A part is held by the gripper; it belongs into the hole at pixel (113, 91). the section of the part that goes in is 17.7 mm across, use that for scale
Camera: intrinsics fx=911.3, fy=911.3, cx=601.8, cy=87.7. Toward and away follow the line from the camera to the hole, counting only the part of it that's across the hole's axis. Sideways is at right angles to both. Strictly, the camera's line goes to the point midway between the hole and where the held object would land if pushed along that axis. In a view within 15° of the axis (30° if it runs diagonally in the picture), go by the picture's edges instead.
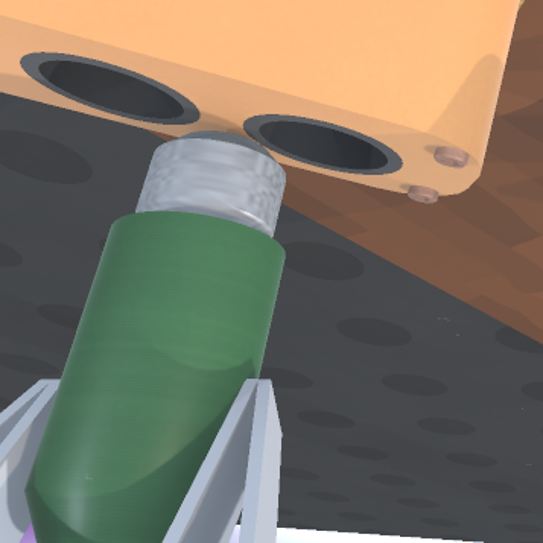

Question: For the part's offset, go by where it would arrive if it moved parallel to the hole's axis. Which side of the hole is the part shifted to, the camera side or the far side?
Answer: The far side, 2.7 mm.
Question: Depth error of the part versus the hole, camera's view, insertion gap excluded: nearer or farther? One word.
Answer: farther
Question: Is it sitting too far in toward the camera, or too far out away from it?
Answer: Too far out away from it
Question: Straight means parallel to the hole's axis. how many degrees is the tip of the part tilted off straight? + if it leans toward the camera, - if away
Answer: -10°
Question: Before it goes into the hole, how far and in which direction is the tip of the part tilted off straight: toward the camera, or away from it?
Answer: 10° away from the camera
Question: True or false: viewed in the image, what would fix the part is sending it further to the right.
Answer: False
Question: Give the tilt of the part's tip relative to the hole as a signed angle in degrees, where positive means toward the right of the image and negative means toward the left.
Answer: -3°
